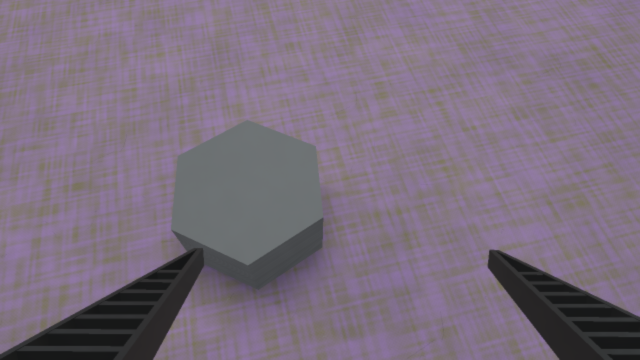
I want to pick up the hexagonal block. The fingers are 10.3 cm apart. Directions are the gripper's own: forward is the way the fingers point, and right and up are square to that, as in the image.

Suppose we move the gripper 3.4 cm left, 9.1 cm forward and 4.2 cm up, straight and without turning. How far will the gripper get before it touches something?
All the way

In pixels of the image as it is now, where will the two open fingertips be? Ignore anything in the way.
(180, 113) and (370, 115)

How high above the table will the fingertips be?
5.2 cm
